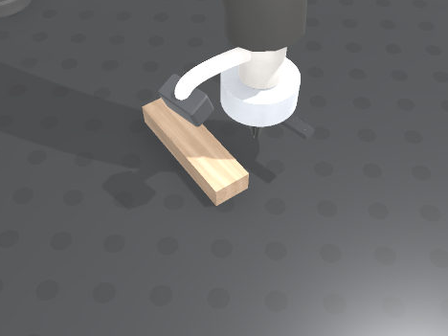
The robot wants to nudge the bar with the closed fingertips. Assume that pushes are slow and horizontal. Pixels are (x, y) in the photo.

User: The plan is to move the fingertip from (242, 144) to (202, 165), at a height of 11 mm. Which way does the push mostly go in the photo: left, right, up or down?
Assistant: left

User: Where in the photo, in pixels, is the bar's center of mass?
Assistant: (193, 146)

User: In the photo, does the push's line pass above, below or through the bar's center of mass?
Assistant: Below it

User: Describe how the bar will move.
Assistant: It slides, and turns clockwise by about 20° (seen from above).
